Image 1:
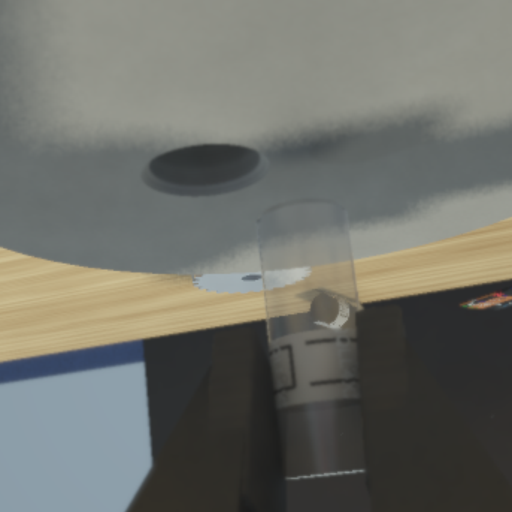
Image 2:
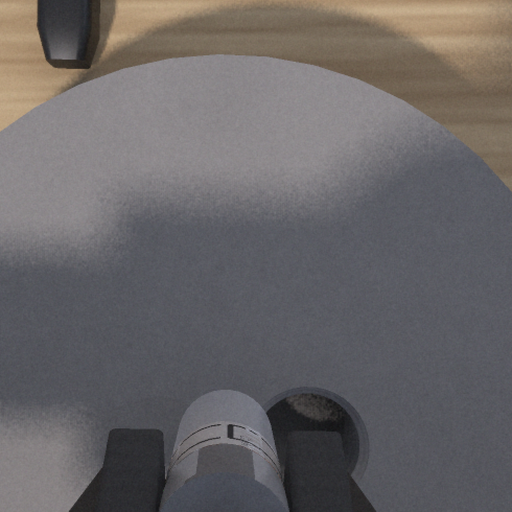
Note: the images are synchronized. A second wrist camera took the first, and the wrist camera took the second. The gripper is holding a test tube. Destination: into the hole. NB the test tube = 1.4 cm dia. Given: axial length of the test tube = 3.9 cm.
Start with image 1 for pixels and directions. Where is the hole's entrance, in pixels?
(205, 172)
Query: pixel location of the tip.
(300, 213)
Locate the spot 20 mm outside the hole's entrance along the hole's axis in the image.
(218, 297)
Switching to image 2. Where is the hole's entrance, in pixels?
(307, 448)
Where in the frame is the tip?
(225, 434)
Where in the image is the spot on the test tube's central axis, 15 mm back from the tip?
(224, 466)
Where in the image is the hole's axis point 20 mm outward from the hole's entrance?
(323, 491)
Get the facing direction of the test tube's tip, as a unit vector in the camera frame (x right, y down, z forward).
[0.00, 0.00, 1.00]
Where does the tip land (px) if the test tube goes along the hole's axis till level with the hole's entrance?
(225, 421)
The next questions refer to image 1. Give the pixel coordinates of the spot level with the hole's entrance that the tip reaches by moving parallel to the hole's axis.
(295, 165)
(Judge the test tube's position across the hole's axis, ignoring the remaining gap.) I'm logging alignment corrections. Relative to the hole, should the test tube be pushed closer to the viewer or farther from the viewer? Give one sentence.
It should be pushed closer to the viewer.
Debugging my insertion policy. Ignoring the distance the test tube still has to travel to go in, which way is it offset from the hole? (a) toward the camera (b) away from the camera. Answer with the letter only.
b
